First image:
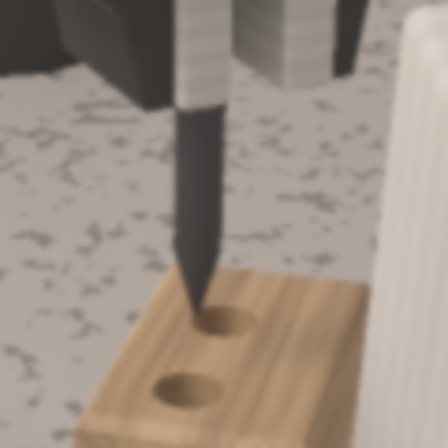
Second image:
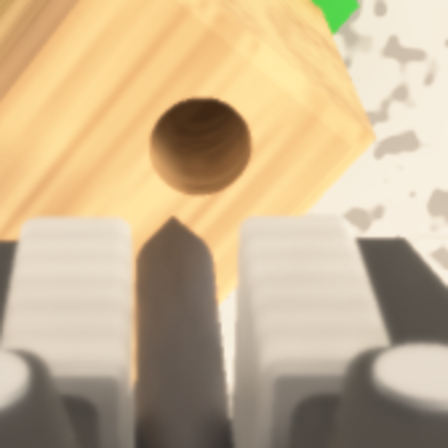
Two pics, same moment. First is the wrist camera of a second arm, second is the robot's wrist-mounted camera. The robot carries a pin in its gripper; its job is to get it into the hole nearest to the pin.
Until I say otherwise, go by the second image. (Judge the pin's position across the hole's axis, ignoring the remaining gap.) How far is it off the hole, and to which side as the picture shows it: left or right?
2.8 mm to the left

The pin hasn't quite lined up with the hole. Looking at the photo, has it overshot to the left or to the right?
It has overshot to the left.

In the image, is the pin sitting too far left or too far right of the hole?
Left

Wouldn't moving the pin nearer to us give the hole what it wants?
Yes

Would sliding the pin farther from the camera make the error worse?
Yes
